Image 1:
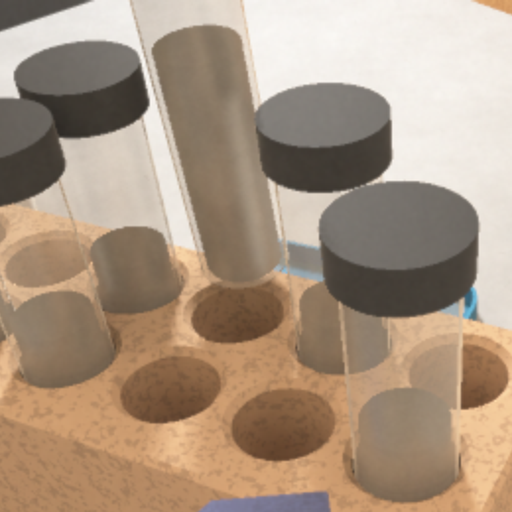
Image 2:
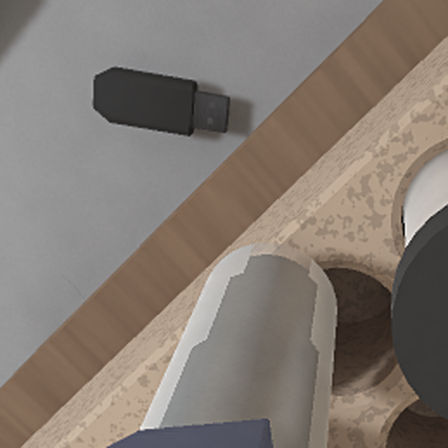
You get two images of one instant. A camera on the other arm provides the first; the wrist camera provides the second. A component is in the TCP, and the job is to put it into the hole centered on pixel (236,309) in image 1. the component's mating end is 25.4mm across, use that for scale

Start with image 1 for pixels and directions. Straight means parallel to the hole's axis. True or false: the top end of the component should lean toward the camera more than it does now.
False
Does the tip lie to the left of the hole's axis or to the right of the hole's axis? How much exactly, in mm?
right, 4.8 mm
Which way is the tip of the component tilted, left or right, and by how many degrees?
Right, 2.2 degrees
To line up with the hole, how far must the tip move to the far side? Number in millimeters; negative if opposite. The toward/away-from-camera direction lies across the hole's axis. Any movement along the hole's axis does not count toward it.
-13.8
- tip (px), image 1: [245, 263]
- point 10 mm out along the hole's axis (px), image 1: [230, 280]
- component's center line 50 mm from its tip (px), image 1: [208, 99]
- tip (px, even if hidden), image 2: [270, 308]
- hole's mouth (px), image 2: [338, 337]
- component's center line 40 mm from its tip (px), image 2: [248, 394]
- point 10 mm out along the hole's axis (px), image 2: [336, 353]
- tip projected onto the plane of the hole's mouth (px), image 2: [273, 300]
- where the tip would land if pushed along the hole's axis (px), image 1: [248, 278]
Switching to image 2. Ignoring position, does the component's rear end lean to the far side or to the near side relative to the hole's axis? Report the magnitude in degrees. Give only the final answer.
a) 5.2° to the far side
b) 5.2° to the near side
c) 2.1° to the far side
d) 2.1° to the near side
c
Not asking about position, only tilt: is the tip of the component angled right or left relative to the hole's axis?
left
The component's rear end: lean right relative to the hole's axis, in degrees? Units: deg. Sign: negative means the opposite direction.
1.8
